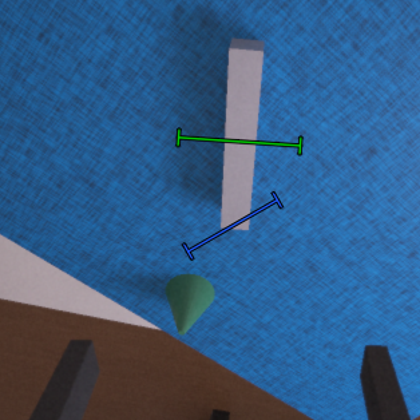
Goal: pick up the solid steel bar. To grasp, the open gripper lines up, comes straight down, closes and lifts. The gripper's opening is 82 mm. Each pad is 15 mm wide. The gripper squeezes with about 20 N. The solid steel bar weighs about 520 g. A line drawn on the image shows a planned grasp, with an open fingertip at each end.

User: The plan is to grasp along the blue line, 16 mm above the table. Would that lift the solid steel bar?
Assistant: No.
